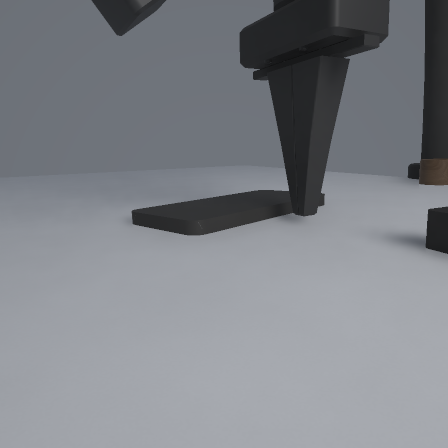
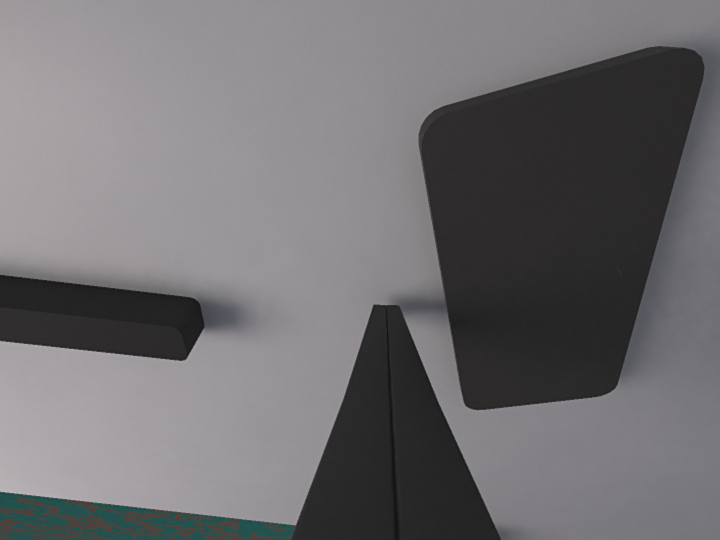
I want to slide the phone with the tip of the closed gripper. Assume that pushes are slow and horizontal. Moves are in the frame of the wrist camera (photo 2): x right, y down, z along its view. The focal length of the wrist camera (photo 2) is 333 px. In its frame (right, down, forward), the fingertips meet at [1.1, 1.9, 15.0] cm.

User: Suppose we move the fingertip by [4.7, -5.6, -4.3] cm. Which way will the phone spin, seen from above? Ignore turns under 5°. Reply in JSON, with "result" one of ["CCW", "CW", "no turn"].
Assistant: {"result": "CW"}

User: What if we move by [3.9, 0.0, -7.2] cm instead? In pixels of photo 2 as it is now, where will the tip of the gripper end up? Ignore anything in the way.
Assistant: [579, 352]

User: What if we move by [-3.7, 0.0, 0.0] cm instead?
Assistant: [302, 312]

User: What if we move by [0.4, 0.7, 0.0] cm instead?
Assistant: [394, 327]

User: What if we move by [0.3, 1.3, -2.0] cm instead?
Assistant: [396, 352]
